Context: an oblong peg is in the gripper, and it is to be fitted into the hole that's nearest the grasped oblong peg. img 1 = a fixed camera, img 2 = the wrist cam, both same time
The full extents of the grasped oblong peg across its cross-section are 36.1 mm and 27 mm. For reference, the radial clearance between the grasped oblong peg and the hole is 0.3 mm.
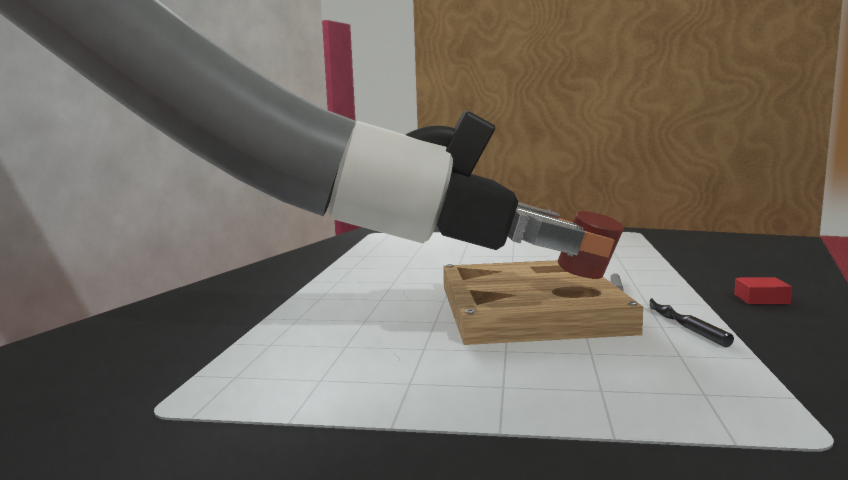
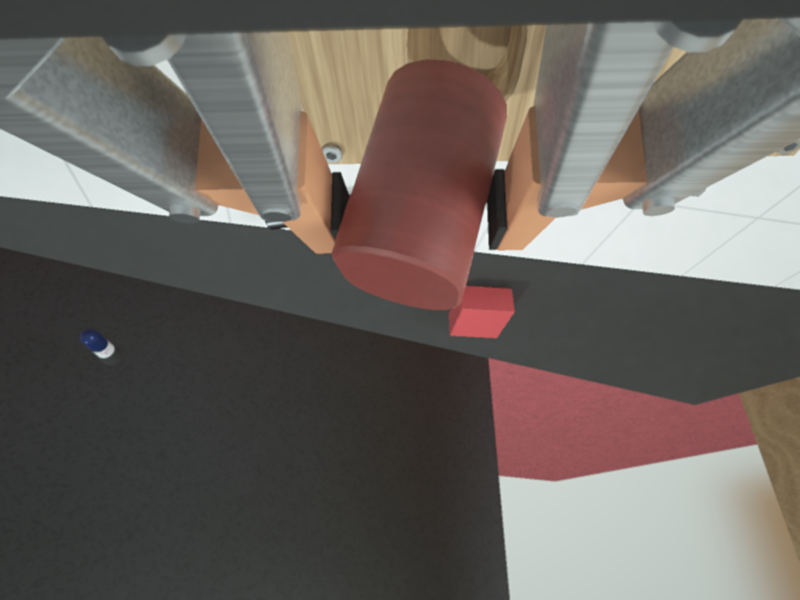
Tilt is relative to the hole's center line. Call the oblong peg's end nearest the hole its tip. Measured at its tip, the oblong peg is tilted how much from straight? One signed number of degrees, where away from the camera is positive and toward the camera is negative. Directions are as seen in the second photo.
-13.4°
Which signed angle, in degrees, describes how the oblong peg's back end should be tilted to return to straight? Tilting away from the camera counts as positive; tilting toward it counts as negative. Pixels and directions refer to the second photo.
-13.4°
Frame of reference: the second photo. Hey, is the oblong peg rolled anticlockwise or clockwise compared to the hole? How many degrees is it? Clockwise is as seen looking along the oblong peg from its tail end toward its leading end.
0.0°
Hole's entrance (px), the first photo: (577, 291)
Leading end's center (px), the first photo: (580, 268)
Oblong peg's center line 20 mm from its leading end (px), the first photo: (589, 245)
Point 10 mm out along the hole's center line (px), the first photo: (577, 279)
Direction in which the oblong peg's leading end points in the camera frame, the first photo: [-0.24, 0.87, 0.43]
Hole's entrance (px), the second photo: (462, 60)
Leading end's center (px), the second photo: (446, 116)
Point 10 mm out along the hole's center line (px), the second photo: (465, 86)
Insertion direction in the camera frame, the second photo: [0.00, -0.87, 0.50]
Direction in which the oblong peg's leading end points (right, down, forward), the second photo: [0.26, -0.94, 0.23]
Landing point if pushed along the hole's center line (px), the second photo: (443, 62)
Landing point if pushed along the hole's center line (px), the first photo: (579, 293)
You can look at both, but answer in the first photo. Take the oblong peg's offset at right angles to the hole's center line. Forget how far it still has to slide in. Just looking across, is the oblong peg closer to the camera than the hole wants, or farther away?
closer
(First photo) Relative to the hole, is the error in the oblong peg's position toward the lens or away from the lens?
Toward the lens
